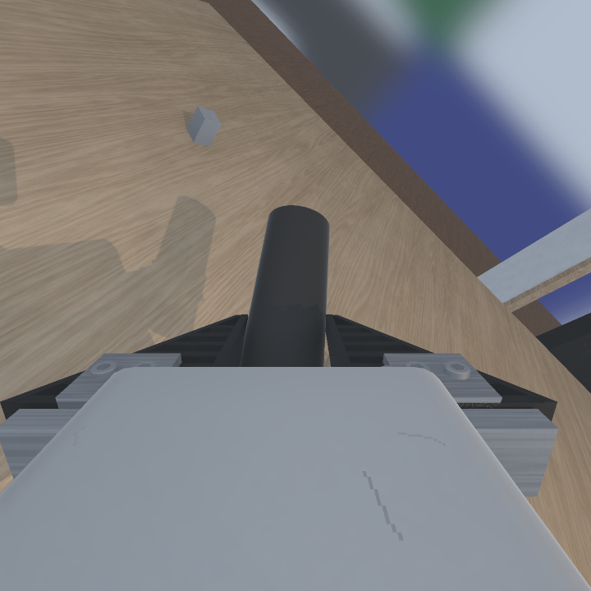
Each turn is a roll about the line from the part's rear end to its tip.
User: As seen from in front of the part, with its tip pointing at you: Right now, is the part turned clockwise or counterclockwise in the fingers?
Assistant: Counterclockwise
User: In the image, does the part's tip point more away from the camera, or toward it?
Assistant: Away
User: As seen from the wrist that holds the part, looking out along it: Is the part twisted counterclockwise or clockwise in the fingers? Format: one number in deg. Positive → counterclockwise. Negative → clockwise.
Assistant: -13
